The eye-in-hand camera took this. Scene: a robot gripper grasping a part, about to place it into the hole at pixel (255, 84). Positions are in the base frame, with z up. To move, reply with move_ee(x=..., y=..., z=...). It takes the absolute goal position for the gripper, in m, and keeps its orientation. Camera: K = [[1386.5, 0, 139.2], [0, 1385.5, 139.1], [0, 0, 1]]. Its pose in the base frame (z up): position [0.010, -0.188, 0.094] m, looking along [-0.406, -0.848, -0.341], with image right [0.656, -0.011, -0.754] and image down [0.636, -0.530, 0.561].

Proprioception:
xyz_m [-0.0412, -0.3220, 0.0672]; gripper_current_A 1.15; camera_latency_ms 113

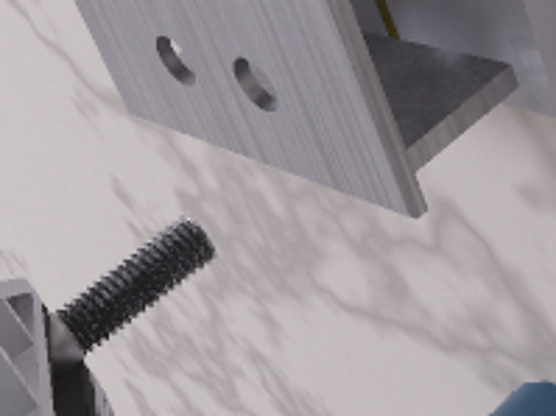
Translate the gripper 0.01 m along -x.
move_ee(x=-0.0512, y=-0.3220, z=0.0672)

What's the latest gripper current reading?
1.15 A
